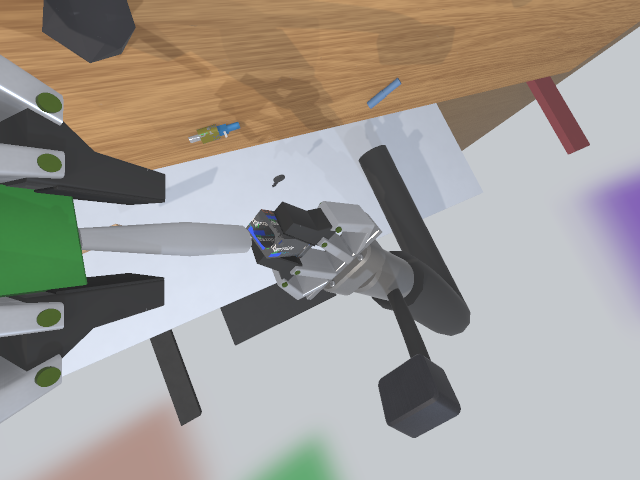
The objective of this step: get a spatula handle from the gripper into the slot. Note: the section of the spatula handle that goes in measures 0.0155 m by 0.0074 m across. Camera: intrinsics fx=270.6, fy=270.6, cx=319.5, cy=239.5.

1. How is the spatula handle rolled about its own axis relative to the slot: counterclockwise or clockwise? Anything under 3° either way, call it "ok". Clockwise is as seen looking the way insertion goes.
clockwise

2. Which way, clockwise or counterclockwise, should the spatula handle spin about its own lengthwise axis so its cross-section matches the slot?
counterclockwise

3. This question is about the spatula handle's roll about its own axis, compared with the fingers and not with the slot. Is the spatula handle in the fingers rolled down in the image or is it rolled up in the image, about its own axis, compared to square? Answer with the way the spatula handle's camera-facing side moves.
up

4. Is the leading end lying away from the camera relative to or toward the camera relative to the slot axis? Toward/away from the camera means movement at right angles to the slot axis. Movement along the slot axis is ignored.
toward

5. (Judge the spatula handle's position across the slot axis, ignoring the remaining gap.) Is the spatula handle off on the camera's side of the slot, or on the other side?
the camera's side
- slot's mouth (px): (263, 233)
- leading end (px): (247, 239)
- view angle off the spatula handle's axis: 42°
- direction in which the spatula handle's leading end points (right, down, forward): [0.45, 0.00, 0.89]
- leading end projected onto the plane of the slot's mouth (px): (269, 239)
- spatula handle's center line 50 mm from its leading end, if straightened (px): (161, 239)
